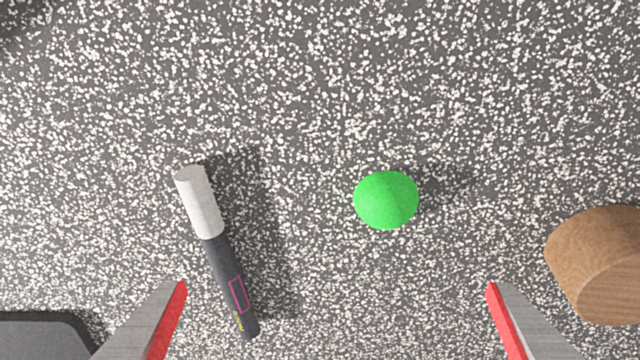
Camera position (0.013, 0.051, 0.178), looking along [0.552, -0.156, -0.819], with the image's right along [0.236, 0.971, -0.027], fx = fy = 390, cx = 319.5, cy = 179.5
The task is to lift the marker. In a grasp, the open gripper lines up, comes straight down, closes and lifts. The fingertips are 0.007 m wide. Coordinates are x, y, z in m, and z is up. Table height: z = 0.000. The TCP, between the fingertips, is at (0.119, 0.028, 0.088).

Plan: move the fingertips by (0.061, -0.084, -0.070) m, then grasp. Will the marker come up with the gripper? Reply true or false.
false
